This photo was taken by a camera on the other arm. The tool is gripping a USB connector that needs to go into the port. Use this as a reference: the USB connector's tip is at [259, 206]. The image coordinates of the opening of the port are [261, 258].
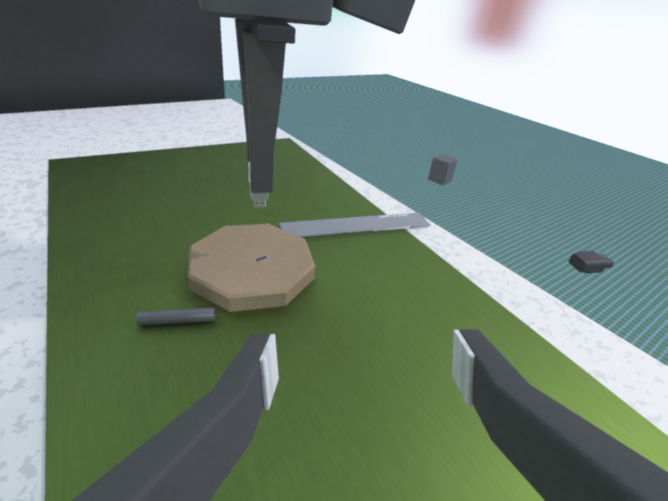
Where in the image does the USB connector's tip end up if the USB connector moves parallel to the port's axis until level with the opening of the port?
[260, 252]
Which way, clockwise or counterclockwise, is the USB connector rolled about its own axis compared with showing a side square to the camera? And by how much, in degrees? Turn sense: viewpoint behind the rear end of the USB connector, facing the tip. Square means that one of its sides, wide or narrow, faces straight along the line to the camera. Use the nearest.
Unclear from this view: probably between 9.0 degrees clockwise and 25.0 degrees counterclockwise. I'd look again from closer, or from another side.
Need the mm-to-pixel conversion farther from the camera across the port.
0.8
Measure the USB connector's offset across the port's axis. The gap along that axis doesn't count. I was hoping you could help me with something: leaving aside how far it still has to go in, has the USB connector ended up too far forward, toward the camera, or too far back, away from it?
back
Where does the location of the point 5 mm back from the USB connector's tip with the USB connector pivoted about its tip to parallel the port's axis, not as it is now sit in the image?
[259, 200]
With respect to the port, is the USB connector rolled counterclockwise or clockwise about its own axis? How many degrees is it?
Unclear from this view: probably between 33.0 degrees clockwise and 1.0 degrees counterclockwise. I'd look again from closer, or from another side.
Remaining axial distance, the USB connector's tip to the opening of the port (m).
0.0373 m
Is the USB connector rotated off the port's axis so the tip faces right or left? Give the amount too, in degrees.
0.0 degrees
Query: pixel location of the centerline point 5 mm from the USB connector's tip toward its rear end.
[259, 200]
